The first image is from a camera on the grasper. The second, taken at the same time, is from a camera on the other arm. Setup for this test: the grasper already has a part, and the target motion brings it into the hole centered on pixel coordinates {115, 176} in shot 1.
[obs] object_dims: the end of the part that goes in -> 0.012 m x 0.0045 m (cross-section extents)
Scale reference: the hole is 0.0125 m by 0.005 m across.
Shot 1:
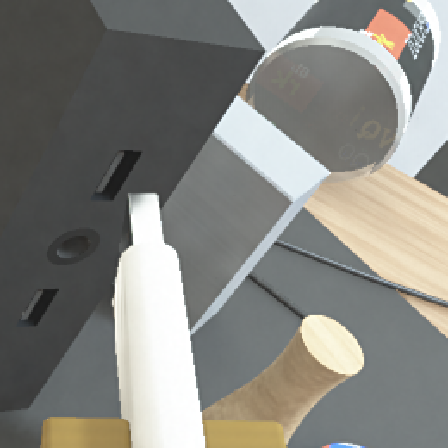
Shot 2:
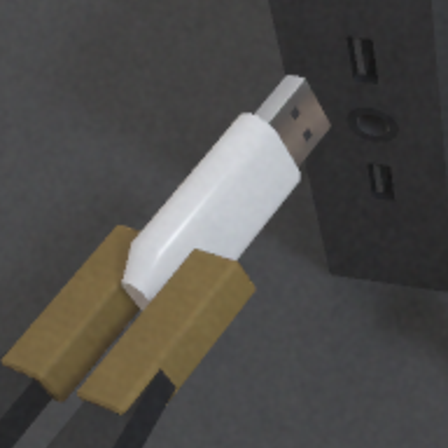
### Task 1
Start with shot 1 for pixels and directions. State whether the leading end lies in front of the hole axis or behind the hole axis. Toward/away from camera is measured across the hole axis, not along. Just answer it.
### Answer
in front
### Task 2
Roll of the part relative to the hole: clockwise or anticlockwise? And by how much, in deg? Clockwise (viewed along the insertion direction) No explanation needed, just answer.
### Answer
anticlockwise, 19 degrees
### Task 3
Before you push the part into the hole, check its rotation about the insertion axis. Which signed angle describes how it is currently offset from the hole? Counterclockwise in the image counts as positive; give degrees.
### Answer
+19°
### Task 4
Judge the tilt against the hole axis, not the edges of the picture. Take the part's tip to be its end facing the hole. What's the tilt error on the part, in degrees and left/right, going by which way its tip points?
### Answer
15° right
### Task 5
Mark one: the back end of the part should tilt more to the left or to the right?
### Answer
right
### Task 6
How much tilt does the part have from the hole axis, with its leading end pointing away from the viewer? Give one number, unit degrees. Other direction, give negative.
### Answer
13
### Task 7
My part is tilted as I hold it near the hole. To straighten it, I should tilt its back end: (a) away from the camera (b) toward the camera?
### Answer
a
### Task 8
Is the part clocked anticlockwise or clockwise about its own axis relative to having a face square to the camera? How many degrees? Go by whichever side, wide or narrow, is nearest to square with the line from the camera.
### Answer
clockwise, 11 degrees
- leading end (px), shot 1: [137, 220]
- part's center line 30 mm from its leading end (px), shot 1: [155, 382]
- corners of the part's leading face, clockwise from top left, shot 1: [128, 192], [157, 193], [147, 247], [119, 246]
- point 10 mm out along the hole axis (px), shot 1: [138, 219]
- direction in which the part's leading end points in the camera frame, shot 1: [-0.02, -0.70, 0.71]
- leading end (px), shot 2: [310, 100]
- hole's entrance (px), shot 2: [362, 60]
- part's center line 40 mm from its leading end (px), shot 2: [174, 265]
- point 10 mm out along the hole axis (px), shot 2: [350, 101]
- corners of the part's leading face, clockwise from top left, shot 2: [287, 73], [305, 77], [332, 126], [314, 122]
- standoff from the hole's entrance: 15.3 mm
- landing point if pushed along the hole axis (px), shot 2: [331, 37]
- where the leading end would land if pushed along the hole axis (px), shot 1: [102, 152]
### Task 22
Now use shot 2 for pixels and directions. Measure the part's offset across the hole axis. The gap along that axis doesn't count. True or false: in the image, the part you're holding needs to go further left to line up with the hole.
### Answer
False
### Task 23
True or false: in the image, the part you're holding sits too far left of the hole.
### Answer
True
